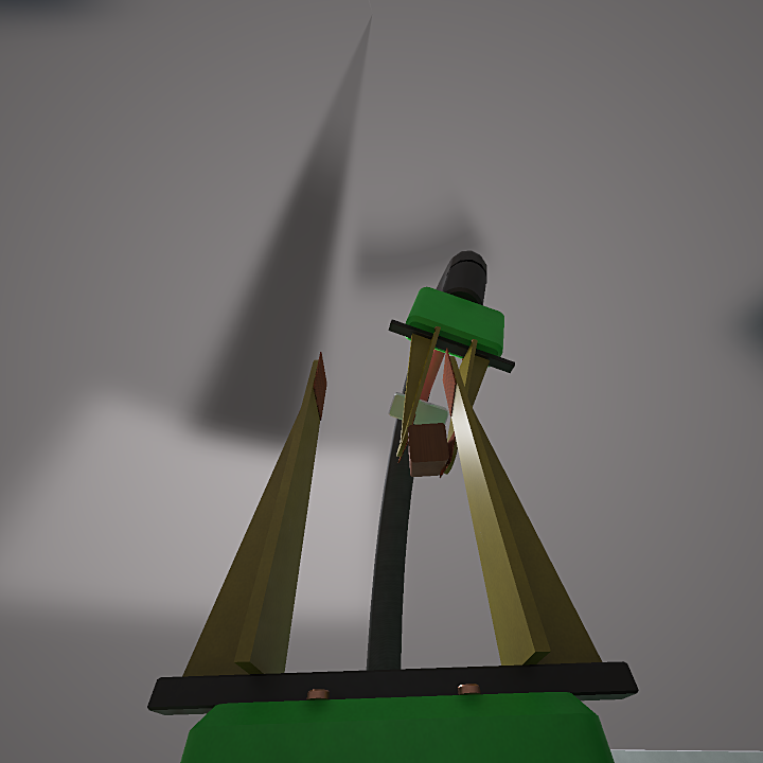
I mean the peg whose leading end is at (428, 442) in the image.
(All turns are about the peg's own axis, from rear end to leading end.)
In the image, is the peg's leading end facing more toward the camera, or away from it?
toward

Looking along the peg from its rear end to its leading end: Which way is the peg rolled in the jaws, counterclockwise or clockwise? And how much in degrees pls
22° clockwise

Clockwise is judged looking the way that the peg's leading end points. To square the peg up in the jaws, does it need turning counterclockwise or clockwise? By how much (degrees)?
22° counterclockwise

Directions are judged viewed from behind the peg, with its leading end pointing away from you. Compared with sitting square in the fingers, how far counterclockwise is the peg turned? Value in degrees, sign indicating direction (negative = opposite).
-22
